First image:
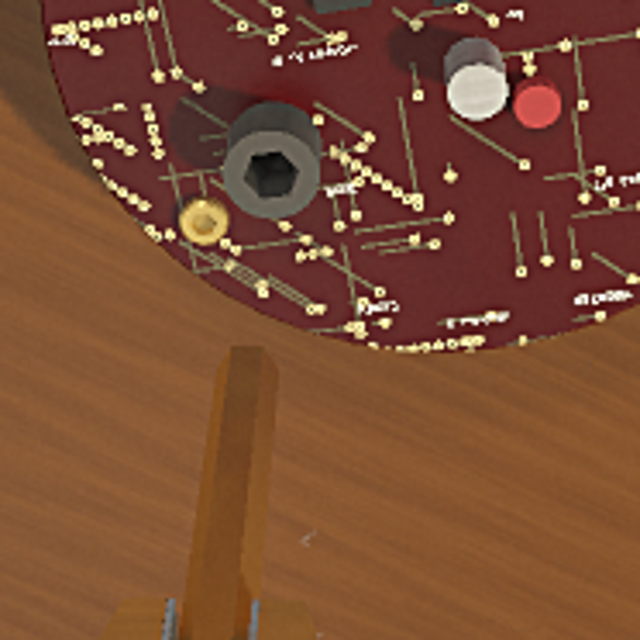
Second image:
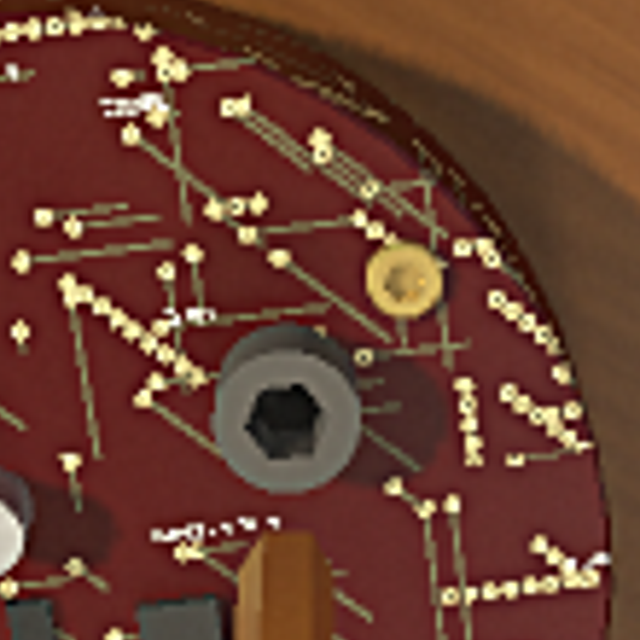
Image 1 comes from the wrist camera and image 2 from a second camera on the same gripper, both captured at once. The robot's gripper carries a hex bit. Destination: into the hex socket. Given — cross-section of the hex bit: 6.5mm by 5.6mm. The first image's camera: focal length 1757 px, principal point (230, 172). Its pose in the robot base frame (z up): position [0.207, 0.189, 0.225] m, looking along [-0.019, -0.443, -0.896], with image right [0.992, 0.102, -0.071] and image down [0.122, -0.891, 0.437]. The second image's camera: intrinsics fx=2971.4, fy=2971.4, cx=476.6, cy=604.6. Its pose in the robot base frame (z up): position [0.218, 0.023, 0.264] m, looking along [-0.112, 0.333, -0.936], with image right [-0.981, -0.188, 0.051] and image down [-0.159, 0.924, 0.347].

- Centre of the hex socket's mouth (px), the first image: (271, 175)
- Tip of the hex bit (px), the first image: (248, 368)
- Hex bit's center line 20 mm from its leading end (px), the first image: (235, 484)
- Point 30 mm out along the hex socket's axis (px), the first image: (257, 297)
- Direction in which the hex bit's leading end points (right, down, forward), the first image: [0.07, -0.44, 0.90]
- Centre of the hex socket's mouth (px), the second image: (286, 422)
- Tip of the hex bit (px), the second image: (287, 569)
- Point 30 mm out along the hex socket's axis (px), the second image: (283, 542)
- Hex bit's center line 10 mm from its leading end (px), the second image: (285, 620)
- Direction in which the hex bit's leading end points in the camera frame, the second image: [-0.05, -0.35, 0.94]
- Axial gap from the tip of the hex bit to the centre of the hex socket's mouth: 41 mm
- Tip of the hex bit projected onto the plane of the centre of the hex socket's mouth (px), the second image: (291, 399)
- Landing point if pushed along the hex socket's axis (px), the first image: (268, 189)
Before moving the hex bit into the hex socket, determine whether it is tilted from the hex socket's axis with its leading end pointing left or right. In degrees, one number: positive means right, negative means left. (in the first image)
0.0
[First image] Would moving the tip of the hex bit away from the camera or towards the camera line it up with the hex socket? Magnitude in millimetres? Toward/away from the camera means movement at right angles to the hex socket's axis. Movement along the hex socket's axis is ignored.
2 mm towards
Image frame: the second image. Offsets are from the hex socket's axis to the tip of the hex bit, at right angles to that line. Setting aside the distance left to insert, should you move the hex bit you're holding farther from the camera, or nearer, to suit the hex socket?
Farther
